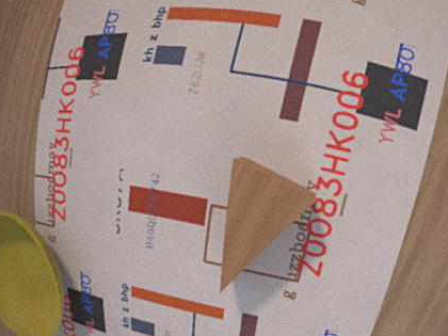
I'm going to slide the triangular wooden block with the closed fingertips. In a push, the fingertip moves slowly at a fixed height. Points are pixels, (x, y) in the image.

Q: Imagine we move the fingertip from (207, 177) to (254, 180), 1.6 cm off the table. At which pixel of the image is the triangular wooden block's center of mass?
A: (258, 214)

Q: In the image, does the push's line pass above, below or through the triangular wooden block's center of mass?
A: Above it

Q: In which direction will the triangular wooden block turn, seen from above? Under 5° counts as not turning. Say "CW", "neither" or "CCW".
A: CW
